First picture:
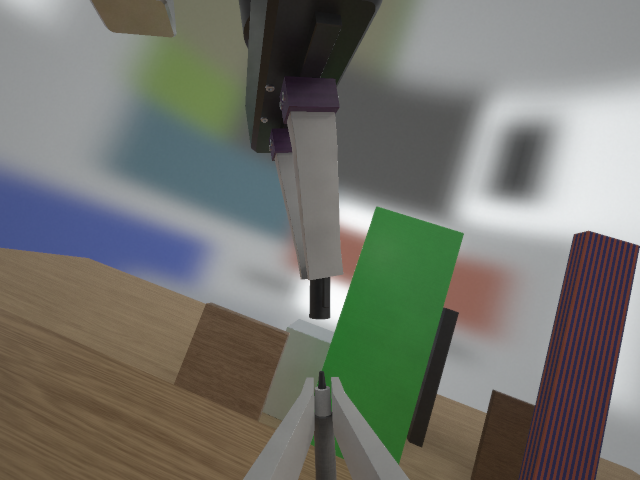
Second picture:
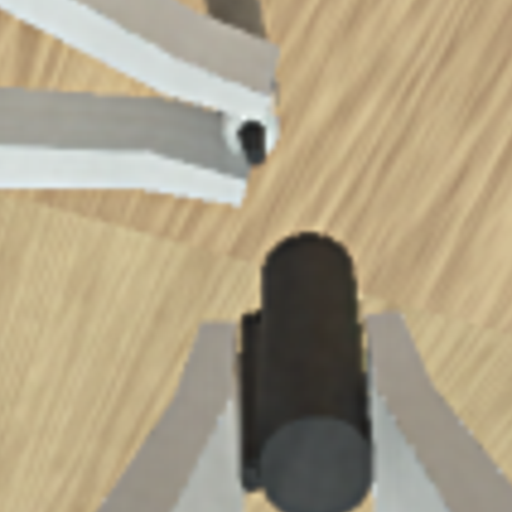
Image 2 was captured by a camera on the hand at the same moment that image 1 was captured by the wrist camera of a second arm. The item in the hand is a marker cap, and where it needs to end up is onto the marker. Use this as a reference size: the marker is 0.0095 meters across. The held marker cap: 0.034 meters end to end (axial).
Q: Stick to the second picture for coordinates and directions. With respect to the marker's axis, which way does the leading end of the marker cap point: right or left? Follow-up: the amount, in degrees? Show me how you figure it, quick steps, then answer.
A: Leading end at (308, 275)
30 mm back along its center line: (315, 440)
If it were straight, that would be at (338, 429)
The difference has a component of 24.5 px left
At about 8.99 px/mm, that's 24.5 / 8.99 = 2.7 mm
Its tail end leans asin(2.7 / 30) = 5° that way, so its leading end points right
=> 5° right
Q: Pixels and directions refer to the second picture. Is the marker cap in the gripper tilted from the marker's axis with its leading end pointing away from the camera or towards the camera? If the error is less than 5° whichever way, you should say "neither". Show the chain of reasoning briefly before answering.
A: If it were straight, the marker cap would be seen about 32° from end-on
It's seen about 34° from end-on
Its tail end leans 34 - 32 = 2° away from the camera, so its leading end points towards the camera
=> neither
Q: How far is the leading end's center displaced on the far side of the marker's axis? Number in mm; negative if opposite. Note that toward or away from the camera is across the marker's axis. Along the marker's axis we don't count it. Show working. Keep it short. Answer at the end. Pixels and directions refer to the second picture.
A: The second picture: leading end at (308, 275), marker at (255, 158)
The first picture: leading end at (319, 317), marker at (321, 371)
Let g be the gap along the axis, d the offset away from the second picture's camera, and s the offset to the right in the second picture
s ≈ 4.5 mm
In the second picture it looks 15.5 mm out along the axis: 0.46 g + 0.89 d - 0.02 s = 15.5
In the first picture it looks 29.5 mm out along the axis: 0.97 g + 0.09 d + 0.22 s = 29.5
Solving: g = 29.2 mm, d = 2.4 mm
=> 2.4
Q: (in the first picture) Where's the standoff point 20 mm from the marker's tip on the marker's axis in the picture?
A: (319, 334)
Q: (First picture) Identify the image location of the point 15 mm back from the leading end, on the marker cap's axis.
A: (320, 292)
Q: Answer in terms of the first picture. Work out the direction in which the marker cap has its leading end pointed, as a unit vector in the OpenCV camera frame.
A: [-0.01, 0.99, -0.13]
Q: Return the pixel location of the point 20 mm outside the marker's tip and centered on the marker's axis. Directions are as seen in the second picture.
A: (266, 229)
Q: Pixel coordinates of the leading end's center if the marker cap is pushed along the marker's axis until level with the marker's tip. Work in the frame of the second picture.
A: (286, 166)
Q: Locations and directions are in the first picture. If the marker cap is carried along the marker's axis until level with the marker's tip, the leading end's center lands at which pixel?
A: (322, 369)
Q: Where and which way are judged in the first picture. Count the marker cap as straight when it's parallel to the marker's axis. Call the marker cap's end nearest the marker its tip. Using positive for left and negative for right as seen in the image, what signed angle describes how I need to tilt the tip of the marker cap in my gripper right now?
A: -3°
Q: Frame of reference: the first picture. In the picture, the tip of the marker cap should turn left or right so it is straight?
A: right
